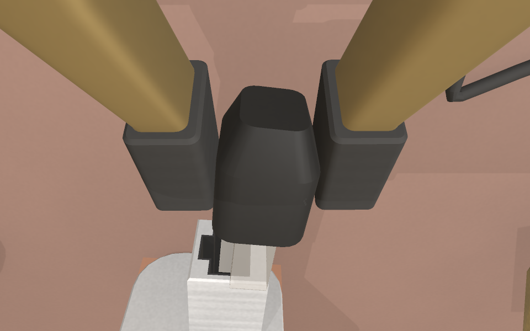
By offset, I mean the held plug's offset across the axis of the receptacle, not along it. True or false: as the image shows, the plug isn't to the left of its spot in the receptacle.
True

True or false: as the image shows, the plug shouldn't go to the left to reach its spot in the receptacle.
False

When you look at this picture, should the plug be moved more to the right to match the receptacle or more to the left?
left

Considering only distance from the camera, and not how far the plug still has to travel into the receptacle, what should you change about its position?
Move it farther from the camera

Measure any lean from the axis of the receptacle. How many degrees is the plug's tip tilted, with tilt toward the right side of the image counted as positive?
-2°
